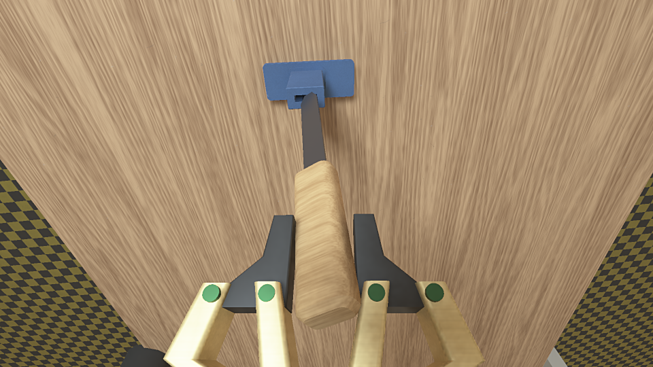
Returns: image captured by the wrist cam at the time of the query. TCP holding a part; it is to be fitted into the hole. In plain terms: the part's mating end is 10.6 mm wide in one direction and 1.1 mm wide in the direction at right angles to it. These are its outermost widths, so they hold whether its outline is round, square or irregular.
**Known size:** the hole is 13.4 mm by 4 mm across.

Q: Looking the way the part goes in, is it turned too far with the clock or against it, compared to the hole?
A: Against it
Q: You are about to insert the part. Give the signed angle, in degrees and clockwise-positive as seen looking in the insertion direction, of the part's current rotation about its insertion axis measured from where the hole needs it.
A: -29°
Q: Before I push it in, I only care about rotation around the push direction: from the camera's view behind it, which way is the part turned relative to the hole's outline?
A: Counterclockwise
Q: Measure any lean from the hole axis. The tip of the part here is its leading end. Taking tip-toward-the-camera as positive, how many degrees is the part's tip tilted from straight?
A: 9 degrees
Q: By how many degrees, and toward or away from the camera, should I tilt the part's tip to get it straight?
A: 9 degrees, away from the camera.
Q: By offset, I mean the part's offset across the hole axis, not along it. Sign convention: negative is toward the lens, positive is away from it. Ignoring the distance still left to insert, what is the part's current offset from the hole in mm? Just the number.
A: -3
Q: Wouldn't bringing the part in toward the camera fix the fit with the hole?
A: No
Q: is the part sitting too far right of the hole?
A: yes
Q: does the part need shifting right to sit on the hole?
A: no
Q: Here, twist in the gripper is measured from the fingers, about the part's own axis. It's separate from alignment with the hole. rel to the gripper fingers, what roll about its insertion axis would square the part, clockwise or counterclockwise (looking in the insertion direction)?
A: clockwise
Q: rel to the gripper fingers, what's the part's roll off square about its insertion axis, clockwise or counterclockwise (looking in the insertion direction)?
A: counterclockwise
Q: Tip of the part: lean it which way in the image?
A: Right
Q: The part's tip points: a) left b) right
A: a
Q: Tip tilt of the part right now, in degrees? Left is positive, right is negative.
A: +4°
